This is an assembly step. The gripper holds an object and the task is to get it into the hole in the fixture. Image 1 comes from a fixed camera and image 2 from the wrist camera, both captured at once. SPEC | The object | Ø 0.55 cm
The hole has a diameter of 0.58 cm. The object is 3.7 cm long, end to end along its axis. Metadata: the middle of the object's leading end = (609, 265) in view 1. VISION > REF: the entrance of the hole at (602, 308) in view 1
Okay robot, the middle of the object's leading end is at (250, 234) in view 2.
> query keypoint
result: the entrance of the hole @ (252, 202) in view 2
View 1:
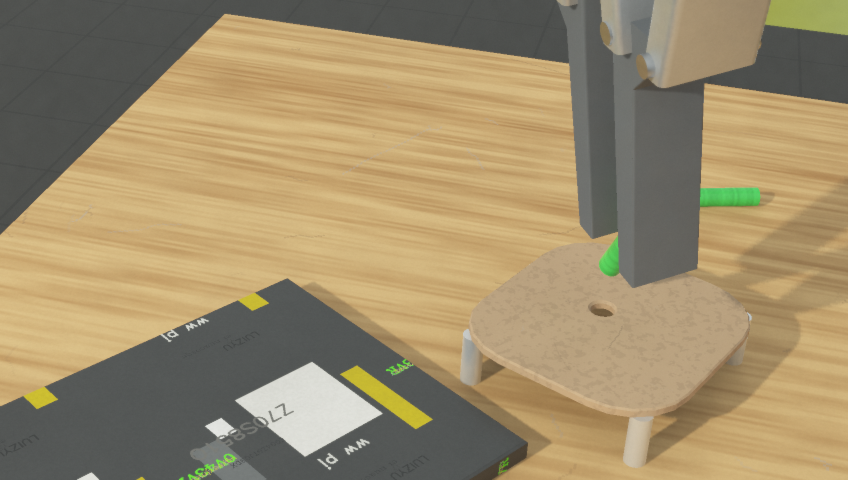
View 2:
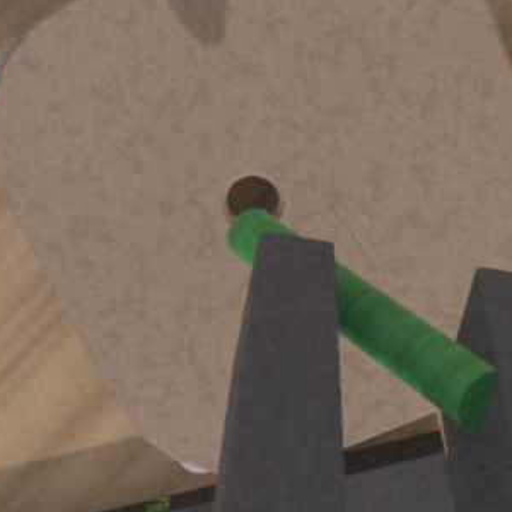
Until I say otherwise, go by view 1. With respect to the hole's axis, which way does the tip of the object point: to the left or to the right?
Left

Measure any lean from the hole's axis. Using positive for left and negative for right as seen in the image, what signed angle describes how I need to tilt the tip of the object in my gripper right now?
-15°

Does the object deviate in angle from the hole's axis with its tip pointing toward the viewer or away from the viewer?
Away

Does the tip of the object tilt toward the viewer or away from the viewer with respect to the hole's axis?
Away

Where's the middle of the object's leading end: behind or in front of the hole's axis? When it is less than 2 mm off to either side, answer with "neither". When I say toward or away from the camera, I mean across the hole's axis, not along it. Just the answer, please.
neither
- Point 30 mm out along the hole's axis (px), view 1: (618, 198)
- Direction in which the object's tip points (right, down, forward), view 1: [-0.21, 0.46, 0.86]
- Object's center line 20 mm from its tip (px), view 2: (364, 315)
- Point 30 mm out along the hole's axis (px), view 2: (253, 309)
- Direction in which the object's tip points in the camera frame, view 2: [-0.57, -0.40, 0.72]
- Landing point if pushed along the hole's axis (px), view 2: (250, 197)
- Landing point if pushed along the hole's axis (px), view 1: (604, 307)
